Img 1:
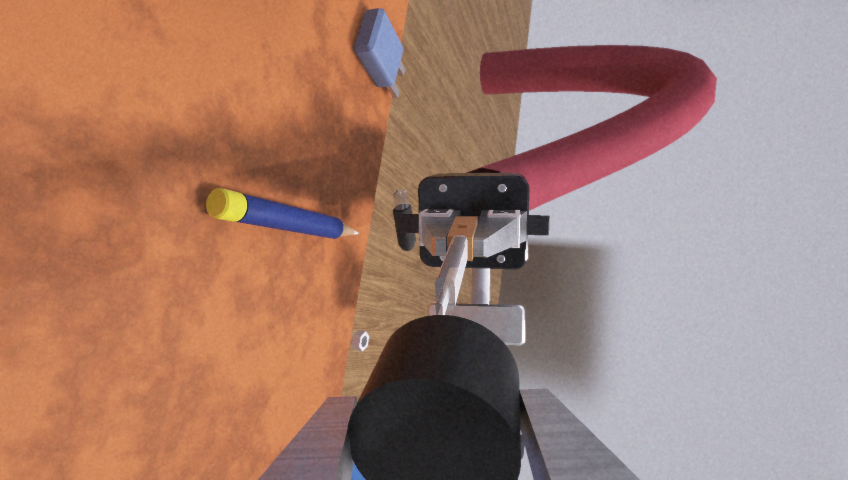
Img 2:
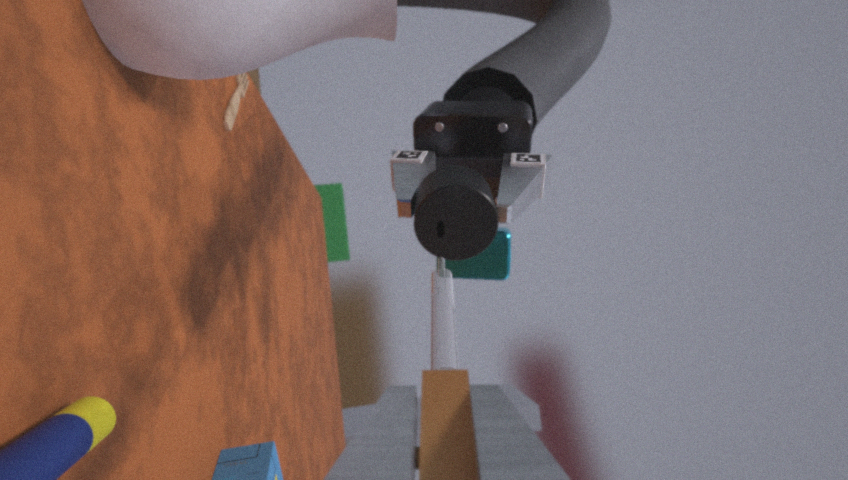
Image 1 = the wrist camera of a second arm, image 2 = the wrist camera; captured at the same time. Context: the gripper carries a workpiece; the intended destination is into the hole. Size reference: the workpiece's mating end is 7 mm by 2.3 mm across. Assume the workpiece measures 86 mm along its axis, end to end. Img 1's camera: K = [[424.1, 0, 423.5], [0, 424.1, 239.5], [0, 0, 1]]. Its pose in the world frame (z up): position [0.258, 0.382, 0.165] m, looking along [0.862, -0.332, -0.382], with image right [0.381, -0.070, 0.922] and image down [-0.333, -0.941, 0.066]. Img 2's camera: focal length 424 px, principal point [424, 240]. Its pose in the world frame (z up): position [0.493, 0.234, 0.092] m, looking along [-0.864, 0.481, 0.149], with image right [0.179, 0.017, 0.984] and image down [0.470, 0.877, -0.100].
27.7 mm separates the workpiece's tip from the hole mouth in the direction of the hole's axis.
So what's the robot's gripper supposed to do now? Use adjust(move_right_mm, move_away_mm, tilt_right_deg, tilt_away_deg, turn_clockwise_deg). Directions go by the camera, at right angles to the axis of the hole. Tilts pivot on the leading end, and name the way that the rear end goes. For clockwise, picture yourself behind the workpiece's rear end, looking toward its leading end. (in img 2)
adjust(0.2, -0.2, 0, 0, 0)
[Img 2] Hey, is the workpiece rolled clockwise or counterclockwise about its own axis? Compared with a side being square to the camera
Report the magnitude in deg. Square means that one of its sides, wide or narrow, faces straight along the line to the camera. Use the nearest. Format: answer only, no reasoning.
0 degrees
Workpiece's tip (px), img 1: [439, 312]
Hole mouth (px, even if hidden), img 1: [422, 367]
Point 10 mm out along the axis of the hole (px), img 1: [429, 345]
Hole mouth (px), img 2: [440, 229]
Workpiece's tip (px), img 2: [441, 264]
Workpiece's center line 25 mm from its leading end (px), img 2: [442, 308]
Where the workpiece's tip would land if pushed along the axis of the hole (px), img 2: [440, 229]
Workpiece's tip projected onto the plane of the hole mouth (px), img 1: [421, 366]
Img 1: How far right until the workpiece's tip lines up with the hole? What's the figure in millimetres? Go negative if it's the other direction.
0.3
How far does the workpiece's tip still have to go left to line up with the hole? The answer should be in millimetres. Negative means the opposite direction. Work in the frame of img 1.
-0.3
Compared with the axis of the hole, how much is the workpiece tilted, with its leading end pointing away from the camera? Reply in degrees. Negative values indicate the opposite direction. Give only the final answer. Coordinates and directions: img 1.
0
